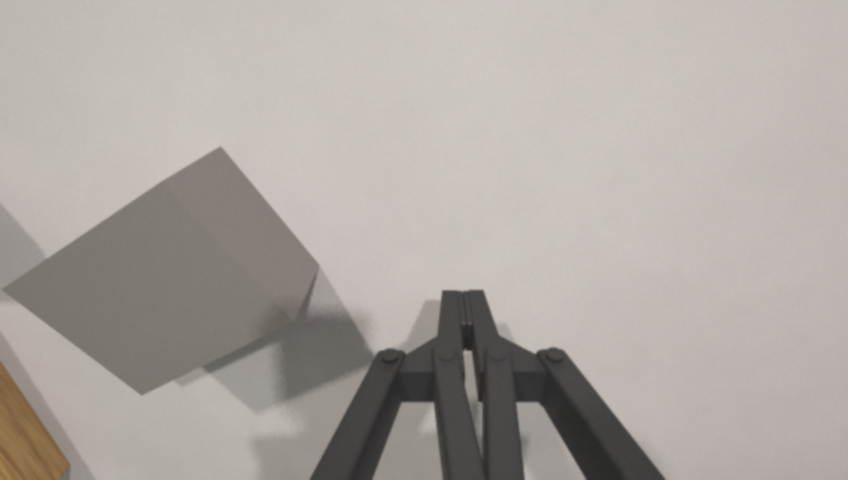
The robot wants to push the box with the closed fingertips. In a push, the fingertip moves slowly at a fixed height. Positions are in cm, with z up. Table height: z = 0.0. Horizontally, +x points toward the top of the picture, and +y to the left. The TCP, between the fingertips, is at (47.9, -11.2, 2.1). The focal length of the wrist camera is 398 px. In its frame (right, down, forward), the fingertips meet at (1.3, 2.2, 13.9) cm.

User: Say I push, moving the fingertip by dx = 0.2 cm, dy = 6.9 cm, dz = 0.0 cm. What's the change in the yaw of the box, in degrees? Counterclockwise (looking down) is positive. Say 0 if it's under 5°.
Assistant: 0

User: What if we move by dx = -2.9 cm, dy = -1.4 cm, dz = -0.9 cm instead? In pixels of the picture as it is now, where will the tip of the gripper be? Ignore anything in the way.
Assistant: (491, 347)

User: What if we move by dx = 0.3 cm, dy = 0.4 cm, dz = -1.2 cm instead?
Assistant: (449, 276)
